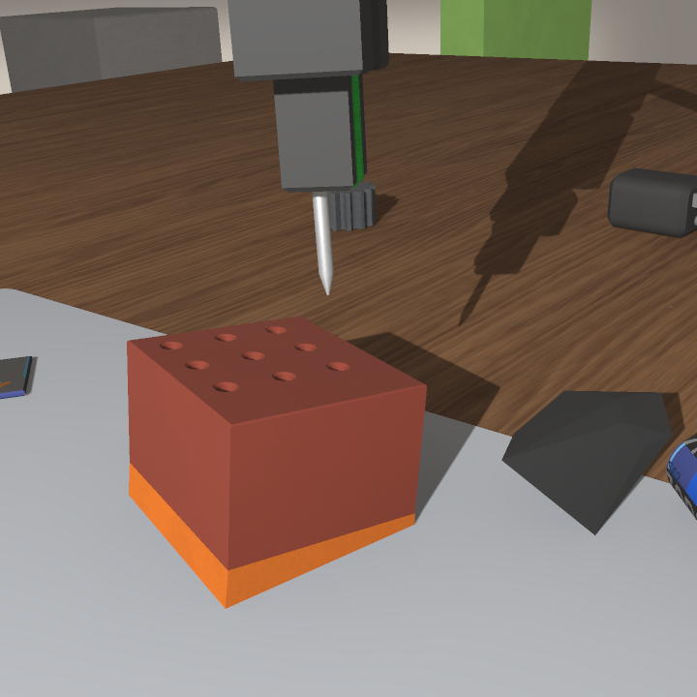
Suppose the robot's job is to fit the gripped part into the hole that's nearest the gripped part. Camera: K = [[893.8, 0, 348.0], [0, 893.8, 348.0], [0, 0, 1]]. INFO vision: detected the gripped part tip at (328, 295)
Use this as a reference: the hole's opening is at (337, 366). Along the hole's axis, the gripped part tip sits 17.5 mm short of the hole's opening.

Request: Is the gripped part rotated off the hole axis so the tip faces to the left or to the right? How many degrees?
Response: Right, 8°
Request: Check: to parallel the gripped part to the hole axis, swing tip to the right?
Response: No
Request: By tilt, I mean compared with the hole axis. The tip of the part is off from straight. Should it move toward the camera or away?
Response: away
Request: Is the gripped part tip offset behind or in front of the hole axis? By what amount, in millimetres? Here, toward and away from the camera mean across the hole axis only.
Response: In front, 0.3 mm
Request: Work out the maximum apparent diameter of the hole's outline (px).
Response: 19 px
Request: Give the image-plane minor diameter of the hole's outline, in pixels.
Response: 7 px
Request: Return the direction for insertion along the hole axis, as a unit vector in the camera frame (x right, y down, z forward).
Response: [-0.06, 0.94, 0.34]
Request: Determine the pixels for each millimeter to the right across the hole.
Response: 4.2
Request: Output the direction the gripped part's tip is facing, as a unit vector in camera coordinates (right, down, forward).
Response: [0.08, 0.98, 0.21]
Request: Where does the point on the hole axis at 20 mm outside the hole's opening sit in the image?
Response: (342, 285)
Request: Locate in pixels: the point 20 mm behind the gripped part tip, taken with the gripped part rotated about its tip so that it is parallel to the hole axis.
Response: (332, 209)
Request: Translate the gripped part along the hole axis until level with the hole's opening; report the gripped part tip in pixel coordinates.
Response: (324, 366)
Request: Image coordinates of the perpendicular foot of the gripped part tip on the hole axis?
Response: (341, 295)
